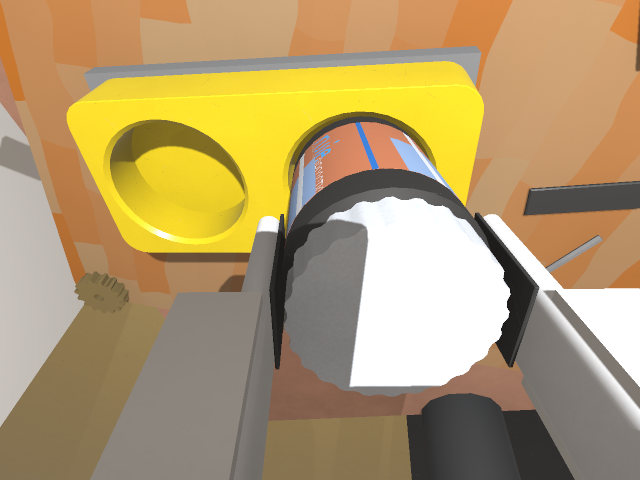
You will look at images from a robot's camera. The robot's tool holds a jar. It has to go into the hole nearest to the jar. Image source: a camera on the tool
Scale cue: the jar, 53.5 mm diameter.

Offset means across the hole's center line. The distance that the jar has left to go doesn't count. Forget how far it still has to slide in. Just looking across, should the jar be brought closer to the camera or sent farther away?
farther away
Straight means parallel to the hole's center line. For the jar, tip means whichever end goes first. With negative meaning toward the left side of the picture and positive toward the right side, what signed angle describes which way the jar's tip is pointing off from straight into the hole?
-6°
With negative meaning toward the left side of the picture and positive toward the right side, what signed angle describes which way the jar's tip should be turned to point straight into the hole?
+6°
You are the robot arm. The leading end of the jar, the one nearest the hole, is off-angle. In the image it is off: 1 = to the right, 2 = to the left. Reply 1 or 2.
2
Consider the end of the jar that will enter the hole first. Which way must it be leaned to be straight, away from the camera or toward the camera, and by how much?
Toward the camera, 10°
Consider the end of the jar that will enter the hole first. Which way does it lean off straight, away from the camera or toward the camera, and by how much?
Away from the camera, 10°
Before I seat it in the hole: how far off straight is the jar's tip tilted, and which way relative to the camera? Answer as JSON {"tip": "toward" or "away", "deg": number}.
{"tip": "away", "deg": 10}
